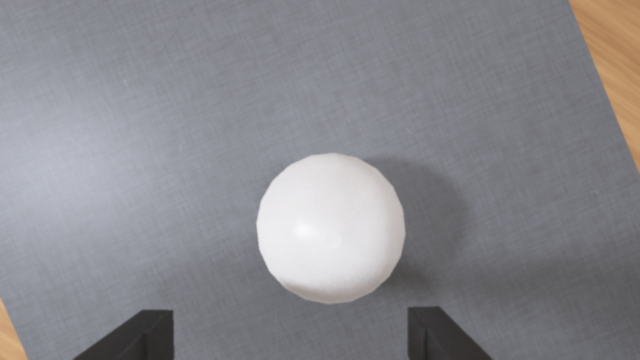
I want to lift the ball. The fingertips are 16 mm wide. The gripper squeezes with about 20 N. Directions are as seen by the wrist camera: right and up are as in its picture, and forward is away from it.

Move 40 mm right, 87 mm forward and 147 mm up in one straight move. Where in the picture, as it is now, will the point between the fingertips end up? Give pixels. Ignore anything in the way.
(373, 10)

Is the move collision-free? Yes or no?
Yes

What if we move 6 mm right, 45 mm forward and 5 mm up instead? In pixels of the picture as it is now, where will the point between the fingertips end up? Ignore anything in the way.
(313, 280)

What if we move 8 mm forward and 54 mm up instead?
(292, 168)

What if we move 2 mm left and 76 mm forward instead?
(299, 273)

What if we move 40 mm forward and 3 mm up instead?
(298, 288)

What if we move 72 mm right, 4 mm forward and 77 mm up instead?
(500, 102)

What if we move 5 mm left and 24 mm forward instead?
(282, 307)

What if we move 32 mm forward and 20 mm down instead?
(296, 347)
